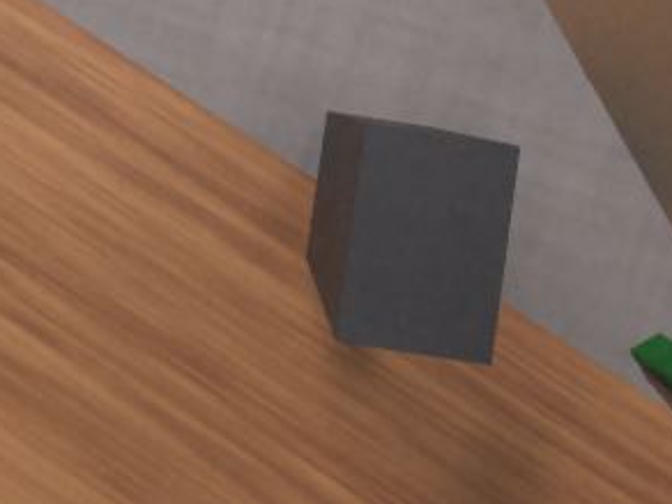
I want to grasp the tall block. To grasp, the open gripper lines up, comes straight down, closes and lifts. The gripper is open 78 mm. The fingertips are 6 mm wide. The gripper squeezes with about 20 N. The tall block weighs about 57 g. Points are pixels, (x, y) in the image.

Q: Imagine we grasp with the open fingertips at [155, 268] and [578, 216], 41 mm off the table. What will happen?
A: It's held firmly, and lifts cleanly.
